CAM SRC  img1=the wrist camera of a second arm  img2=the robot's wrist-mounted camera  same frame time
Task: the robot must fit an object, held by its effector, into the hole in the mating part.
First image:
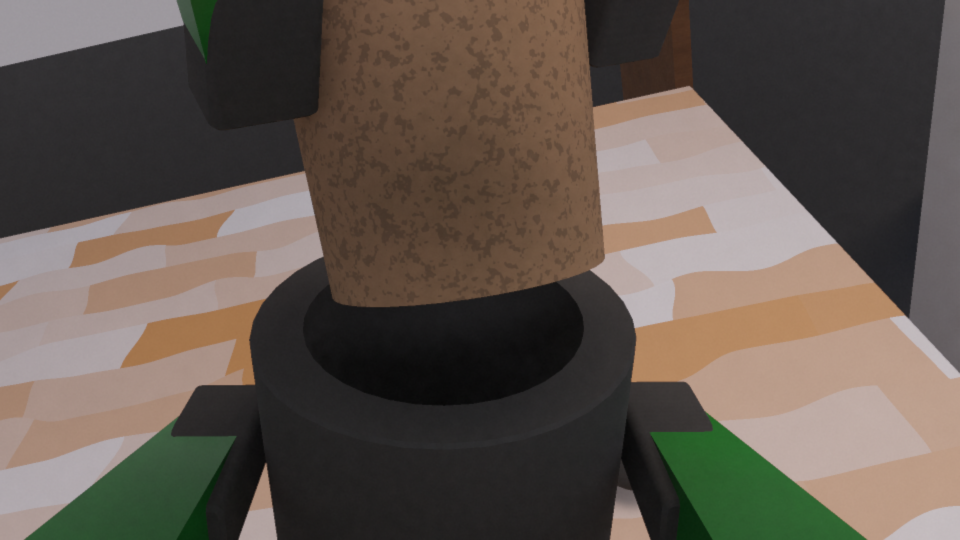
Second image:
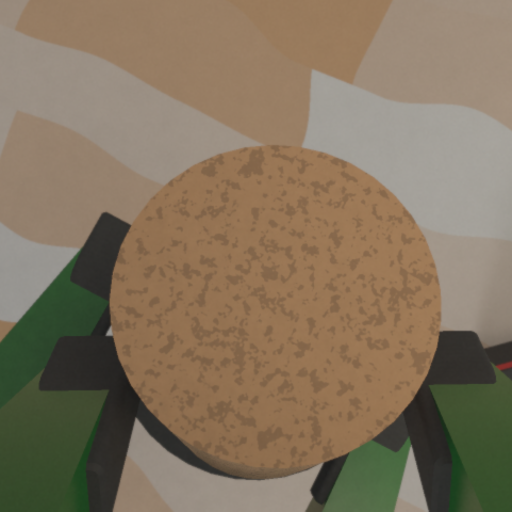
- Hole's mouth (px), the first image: (444, 317)
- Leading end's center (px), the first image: (468, 274)
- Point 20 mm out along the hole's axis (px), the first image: (443, 152)
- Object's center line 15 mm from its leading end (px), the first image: (447, 134)
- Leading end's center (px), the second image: (262, 374)
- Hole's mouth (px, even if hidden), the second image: (255, 340)
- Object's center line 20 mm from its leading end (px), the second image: (268, 345)
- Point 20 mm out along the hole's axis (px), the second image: (253, 369)
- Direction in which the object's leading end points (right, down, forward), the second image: [-0.08, 0.34, 0.94]
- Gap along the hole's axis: 7.1 mm
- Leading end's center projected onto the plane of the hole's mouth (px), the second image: (262, 363)
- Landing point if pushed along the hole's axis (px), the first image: (467, 329)
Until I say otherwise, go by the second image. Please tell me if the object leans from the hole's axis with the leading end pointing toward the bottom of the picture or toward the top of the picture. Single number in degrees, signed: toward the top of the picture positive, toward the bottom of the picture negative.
-23
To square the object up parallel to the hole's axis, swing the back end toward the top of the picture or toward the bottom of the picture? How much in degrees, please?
Down, 23°
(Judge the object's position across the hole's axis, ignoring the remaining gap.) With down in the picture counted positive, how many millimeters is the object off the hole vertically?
3.6 mm
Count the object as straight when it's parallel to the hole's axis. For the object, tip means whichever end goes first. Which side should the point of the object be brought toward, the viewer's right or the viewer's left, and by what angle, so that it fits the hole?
The viewer's right, 2°
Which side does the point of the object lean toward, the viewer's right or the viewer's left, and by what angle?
The viewer's left, 2°
